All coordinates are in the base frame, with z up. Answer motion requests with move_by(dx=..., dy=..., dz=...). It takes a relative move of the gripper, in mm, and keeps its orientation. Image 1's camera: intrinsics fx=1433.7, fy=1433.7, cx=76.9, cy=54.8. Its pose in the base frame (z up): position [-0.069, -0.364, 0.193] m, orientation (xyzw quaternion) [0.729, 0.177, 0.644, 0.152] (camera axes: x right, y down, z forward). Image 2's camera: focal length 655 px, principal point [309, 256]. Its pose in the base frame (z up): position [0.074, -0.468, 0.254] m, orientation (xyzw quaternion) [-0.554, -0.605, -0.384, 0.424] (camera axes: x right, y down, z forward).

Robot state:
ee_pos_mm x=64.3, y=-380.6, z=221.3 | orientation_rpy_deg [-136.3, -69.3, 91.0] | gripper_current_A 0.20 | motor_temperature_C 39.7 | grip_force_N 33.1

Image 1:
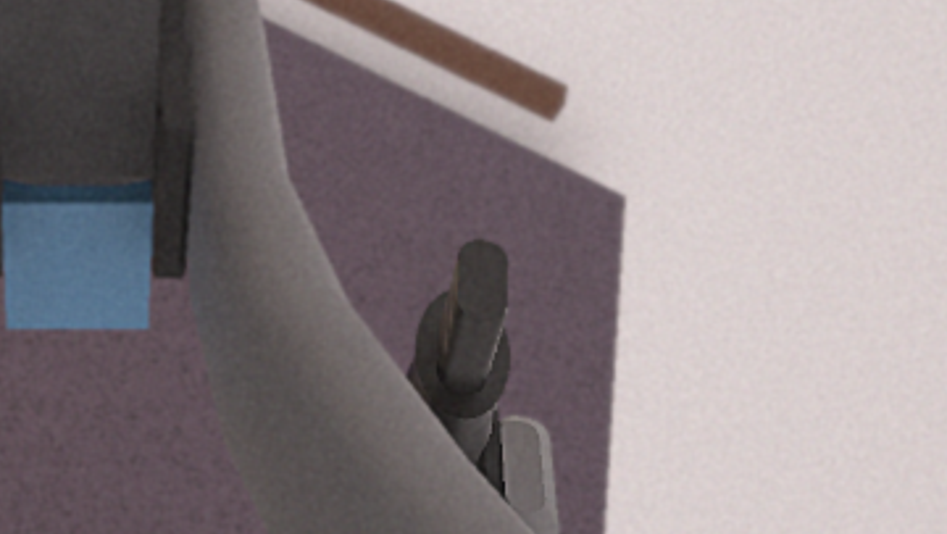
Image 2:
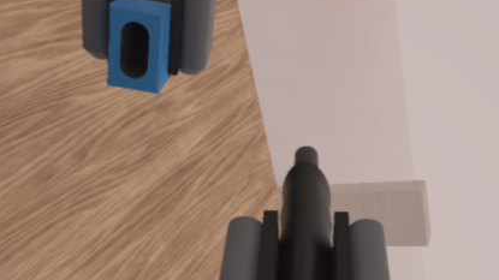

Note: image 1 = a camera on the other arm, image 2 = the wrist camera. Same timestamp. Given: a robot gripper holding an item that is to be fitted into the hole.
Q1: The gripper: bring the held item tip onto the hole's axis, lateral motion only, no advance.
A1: move_by(dx=-13.2, dy=-20.0, dz=-24.5)
